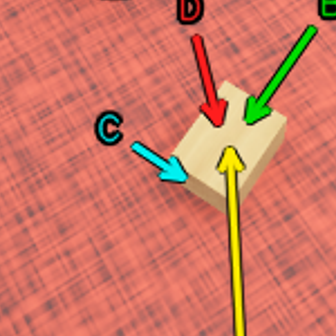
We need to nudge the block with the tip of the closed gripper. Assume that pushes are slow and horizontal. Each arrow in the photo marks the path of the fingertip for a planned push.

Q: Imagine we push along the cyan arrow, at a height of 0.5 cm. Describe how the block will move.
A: It slides, and turns counterclockwise by about 30° (seen from above).
